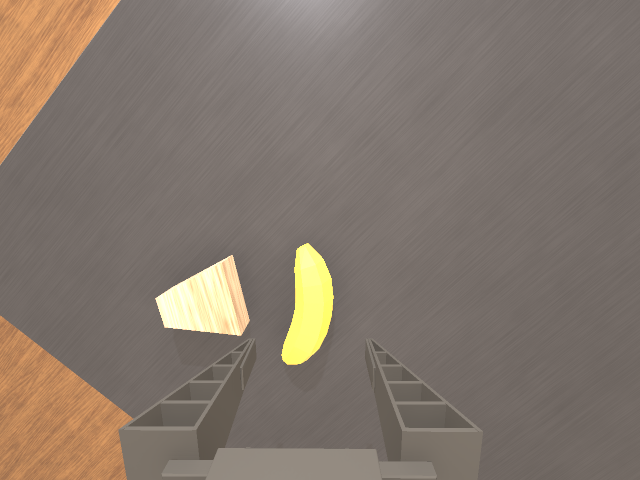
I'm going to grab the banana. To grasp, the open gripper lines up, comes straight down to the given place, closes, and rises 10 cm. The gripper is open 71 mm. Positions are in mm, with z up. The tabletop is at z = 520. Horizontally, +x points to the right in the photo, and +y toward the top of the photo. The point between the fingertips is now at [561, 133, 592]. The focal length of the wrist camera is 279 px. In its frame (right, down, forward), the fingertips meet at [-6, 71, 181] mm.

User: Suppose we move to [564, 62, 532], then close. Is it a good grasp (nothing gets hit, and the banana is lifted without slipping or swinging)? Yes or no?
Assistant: No

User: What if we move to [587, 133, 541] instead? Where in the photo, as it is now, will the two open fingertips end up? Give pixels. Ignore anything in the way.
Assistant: [302, 313] and [388, 313]
